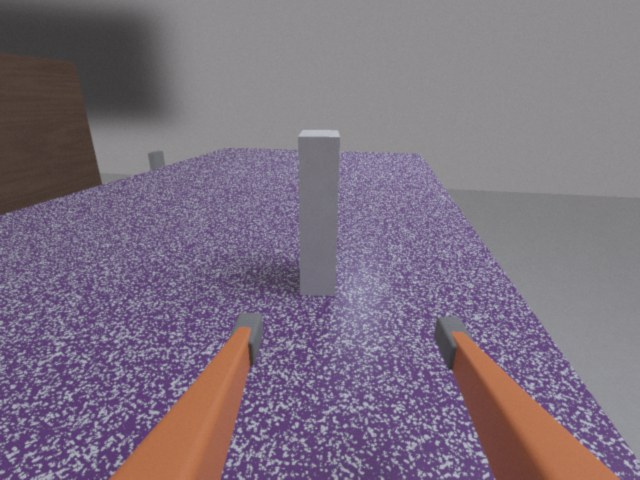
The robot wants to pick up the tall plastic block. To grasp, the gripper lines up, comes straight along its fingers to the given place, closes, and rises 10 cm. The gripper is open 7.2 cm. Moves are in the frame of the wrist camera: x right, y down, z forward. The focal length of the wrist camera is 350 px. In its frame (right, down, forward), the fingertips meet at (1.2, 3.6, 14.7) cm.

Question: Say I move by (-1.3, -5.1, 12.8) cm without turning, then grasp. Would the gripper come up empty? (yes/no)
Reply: no

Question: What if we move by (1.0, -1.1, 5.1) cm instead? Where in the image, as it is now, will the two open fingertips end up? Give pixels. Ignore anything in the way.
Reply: (294, 282) and (422, 284)
